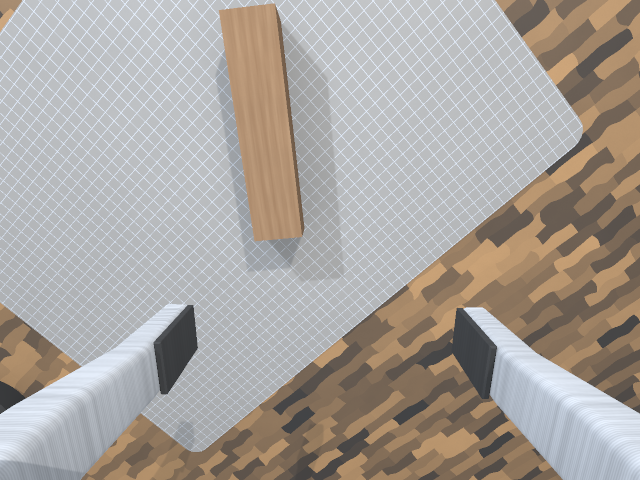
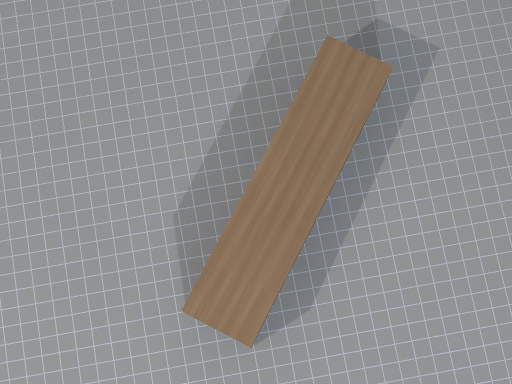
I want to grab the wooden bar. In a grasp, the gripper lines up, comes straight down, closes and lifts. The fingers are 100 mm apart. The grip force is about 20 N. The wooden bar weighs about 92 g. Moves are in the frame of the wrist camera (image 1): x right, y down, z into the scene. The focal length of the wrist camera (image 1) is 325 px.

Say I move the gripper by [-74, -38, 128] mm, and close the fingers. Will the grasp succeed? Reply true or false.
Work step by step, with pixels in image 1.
Open fingertips: [163, 234] and [290, 235]
Their height above the table: 15 mm
Way in: a finger hits the wooden bar at [289, 238].
Answer: false

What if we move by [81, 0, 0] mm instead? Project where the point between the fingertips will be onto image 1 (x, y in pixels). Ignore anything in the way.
[532, 328]

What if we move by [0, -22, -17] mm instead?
[324, 275]

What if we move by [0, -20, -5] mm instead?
[324, 279]

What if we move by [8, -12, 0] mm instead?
[344, 297]

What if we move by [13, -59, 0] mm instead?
[358, 176]

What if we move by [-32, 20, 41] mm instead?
[260, 346]

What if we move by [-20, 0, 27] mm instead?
[280, 312]
